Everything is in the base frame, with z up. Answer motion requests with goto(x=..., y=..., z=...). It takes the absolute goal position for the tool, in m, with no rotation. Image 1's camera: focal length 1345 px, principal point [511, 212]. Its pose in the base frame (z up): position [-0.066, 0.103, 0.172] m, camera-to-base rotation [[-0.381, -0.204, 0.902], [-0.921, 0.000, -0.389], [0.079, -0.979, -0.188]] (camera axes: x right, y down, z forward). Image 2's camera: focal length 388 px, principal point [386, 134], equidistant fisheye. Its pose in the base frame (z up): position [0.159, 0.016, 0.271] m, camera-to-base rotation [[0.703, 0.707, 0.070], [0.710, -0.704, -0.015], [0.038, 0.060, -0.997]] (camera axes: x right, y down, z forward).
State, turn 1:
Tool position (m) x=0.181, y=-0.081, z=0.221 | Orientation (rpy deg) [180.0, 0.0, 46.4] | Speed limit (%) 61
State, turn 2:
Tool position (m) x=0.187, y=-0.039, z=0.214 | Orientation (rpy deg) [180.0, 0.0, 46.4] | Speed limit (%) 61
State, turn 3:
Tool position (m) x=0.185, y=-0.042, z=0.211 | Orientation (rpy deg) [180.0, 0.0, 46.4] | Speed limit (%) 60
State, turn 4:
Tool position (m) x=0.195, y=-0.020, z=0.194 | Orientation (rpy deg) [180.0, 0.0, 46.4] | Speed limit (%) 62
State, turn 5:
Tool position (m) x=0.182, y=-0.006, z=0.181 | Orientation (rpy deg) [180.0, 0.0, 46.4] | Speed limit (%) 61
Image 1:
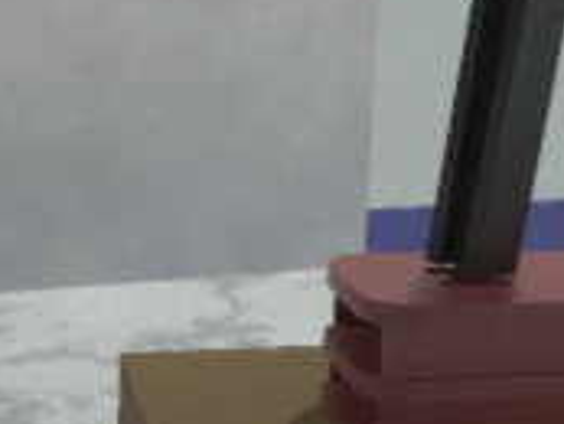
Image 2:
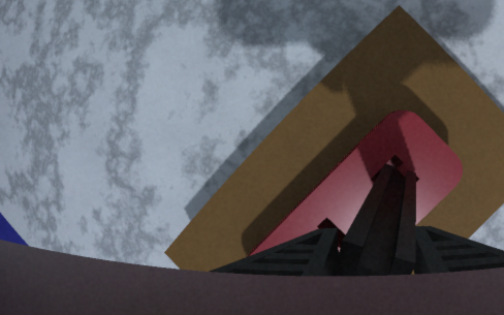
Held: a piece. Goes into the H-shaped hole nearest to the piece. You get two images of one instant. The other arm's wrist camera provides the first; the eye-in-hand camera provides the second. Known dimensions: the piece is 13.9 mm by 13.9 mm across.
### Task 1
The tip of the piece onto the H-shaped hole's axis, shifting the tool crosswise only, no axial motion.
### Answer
goto(x=0.181, y=-0.005, z=0.181)
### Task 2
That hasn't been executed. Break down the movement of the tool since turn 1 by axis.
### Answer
x=0.001, y=0.075, z=-0.040
